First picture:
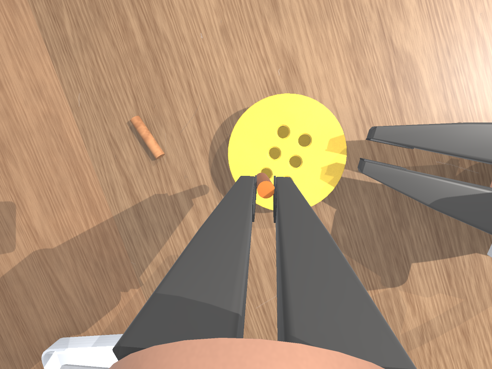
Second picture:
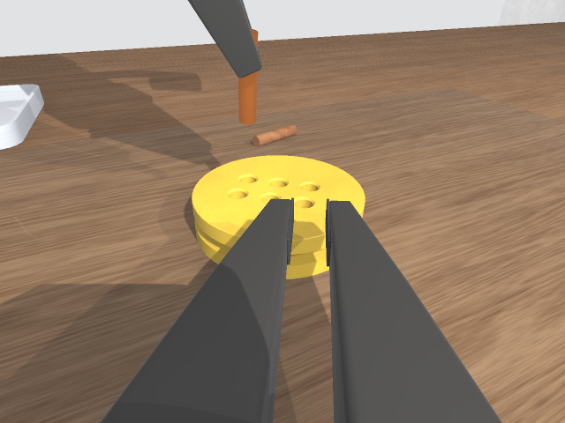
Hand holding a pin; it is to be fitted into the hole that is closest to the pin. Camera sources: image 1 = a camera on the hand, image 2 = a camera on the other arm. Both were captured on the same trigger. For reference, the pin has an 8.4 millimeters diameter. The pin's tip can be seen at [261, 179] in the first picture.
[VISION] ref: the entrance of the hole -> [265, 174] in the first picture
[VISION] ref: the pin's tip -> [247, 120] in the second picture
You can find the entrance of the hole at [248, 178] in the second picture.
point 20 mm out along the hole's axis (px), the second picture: [246, 142]
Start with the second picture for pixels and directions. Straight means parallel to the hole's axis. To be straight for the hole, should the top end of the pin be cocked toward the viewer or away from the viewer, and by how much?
Away from the viewer, 10.6°
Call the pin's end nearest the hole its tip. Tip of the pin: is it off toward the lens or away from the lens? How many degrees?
Away from the lens, 10.6°
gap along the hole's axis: 32 mm
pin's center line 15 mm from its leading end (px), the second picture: [247, 90]
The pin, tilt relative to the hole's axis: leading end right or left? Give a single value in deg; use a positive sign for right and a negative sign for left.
-1.8
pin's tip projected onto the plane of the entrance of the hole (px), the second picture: [249, 179]
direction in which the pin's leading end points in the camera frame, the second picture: [-0.06, 0.73, 0.68]
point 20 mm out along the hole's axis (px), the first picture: [262, 177]
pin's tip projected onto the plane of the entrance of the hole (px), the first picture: [267, 173]
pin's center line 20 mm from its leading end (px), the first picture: [263, 183]
